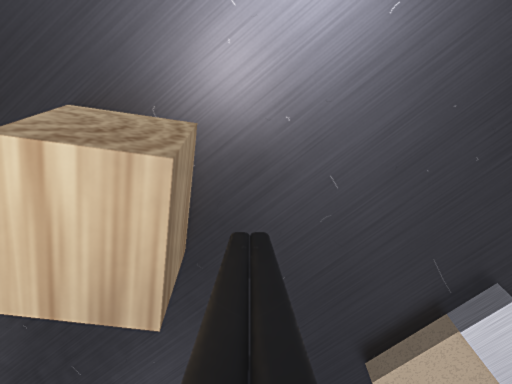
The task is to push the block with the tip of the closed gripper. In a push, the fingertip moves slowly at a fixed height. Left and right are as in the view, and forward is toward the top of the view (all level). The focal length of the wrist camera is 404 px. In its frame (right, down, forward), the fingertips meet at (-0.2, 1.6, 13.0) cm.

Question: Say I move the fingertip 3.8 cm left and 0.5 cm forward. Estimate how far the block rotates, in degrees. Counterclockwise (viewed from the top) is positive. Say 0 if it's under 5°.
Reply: 0

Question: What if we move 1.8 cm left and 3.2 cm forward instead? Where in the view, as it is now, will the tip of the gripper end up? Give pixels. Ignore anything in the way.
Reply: (187, 141)

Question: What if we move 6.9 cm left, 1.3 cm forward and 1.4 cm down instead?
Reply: (45, 189)

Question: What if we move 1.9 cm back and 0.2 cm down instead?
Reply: (250, 288)

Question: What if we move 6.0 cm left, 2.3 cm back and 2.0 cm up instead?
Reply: (45, 343)
